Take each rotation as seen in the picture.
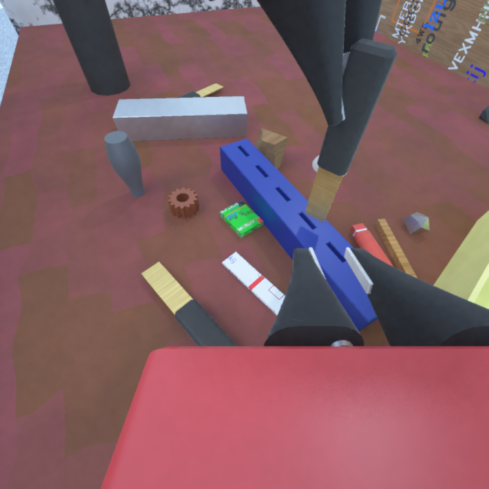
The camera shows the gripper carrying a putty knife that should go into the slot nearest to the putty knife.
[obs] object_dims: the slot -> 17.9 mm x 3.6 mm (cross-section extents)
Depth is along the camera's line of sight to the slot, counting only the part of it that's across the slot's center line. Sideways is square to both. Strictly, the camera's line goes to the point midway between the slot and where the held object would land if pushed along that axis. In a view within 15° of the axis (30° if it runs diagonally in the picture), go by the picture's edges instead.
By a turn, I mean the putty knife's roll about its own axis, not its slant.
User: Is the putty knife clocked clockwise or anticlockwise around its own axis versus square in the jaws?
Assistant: anticlockwise
